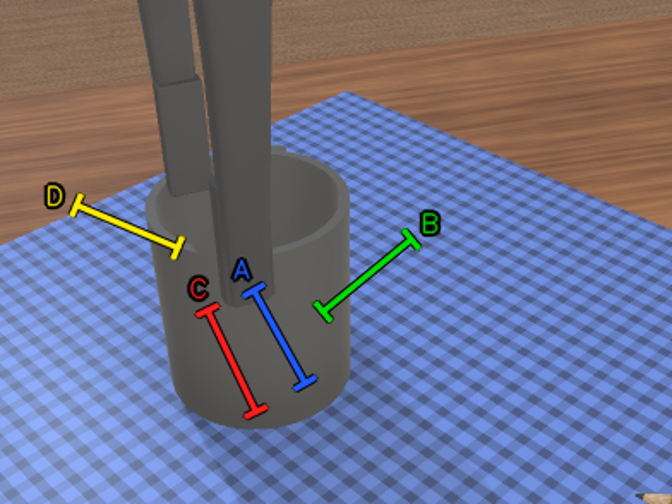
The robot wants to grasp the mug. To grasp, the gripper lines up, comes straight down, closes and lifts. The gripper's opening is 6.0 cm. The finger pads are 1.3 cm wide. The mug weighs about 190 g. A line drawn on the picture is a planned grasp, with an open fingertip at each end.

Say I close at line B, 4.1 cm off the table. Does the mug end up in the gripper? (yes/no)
no
